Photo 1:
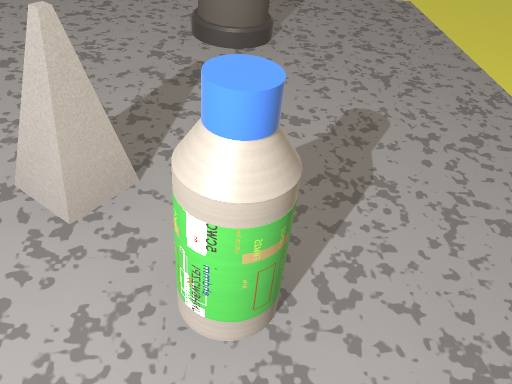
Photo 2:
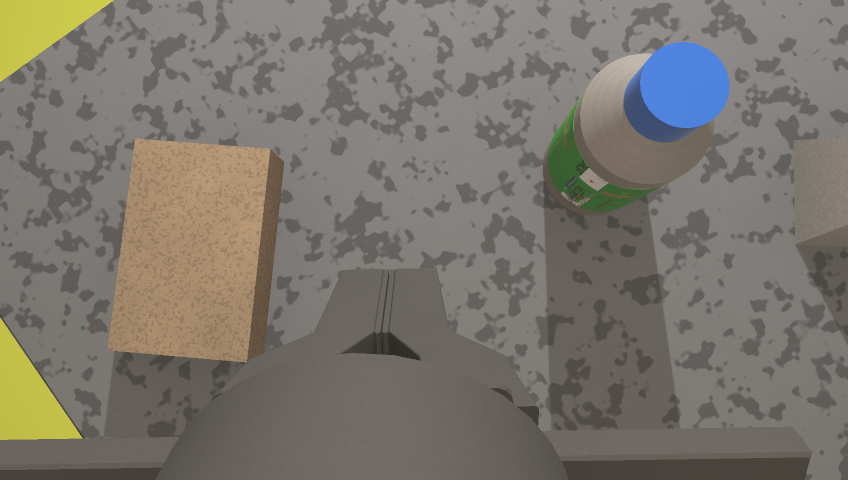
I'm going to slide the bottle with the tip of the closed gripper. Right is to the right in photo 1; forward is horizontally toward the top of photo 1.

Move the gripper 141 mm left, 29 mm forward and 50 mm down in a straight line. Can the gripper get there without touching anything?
Yes
